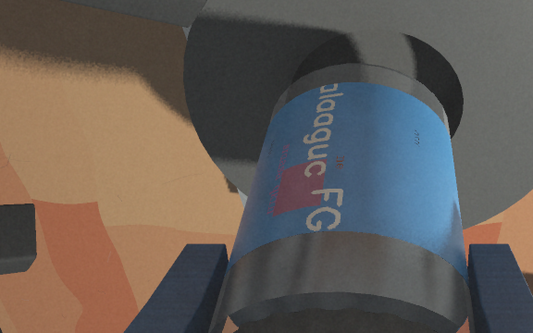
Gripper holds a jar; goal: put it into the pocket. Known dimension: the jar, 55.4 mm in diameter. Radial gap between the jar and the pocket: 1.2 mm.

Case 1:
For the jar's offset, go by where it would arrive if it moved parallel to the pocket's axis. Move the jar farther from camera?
No
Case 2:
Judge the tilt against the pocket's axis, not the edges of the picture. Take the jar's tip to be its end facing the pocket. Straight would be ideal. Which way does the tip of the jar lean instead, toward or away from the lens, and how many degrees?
Toward the lens, 6°
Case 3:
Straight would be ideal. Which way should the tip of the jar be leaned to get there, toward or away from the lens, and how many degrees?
Away from the lens, 6°
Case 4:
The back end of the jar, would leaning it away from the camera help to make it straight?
No
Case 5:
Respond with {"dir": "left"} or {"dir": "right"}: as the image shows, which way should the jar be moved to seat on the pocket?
{"dir": "right"}
